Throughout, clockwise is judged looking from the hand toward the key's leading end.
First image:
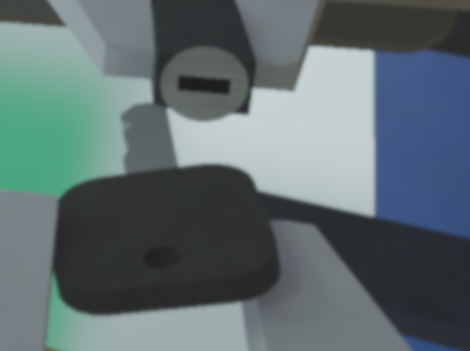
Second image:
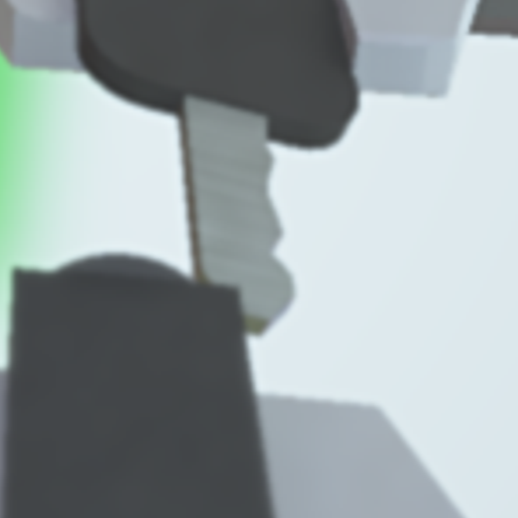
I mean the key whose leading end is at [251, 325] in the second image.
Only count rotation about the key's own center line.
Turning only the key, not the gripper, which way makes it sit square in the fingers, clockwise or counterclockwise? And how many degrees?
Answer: Clockwise, 15 deg
